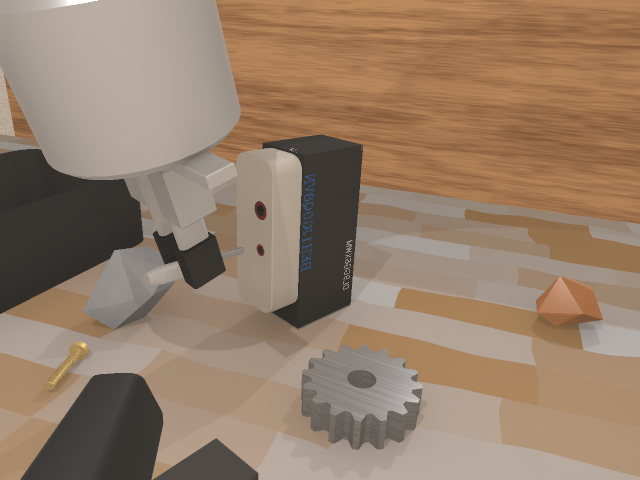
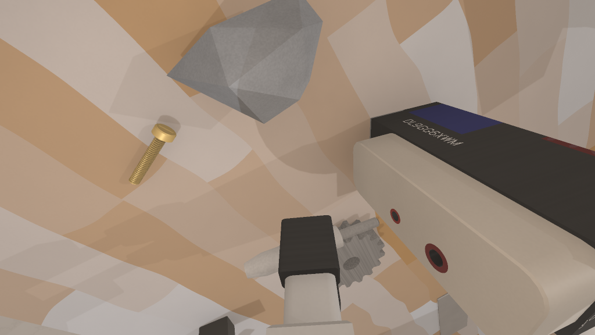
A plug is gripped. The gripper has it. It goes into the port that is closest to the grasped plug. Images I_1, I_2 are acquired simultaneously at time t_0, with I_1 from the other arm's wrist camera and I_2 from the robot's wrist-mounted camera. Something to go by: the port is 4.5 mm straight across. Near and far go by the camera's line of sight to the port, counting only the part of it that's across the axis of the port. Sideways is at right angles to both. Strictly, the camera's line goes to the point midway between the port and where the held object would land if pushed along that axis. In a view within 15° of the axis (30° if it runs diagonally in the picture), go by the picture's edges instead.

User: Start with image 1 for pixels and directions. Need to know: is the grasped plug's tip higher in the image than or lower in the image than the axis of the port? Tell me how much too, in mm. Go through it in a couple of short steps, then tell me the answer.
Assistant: Tip at (242, 250), port at (260, 250)
Gap along the axis ≈ 10.1 mm
Pushed straight in, it lands at (257, 245)
Its miss has a component of 5.4 px toward the top of the picture
Scale that way ≈ 1.8 px/mm
Offset = 5.4 / 1.8 = 3.0 mm
=> higher, 3.0 mm
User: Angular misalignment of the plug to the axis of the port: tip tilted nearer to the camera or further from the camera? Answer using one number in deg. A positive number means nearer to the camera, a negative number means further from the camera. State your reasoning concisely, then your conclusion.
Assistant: Tip at (242, 250)
50 mm back along its center line: (159, 275)
If it were straight, that would be at (157, 275)
The difference has a component of 1.6 px nearer to the camera
At about 0.86 px/mm, that's 1.6 / 0.86 = 1.9 mm
Its back end leans asin(1.9 / 50) = 2° that way, so its tip points further from the camera
=> -2
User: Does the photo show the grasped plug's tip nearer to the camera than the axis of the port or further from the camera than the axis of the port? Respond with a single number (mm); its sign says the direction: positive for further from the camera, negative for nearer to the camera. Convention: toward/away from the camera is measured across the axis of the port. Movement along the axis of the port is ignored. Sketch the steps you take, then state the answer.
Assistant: Image 1: tip at (242, 250), port at (260, 250)
Image 2: tip at (377, 221), port at (395, 216)
Let g be the gap along the axis, d the offset away from image 1's camera, and s the offset downward in image 1
s ≈ -3.0 mm
In image 1 it looks 9.2 mm out along the axis: 0.83 g + 0.56 d = 9.2
In image 2 it looks -0.3 mm across the axis (down is positive): -0.93 d - 0.36 s = -0.3
Solving: g = 10.1 mm, d = 1.5 mm
=> 1.5
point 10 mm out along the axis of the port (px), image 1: (245, 254)
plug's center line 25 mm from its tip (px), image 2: (322, 241)
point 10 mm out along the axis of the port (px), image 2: (375, 223)
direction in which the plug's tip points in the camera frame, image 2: [0.94, -0.29, 0.17]
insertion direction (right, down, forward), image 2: [0.95, -0.26, 0.18]
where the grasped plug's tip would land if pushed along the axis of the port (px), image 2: (398, 214)
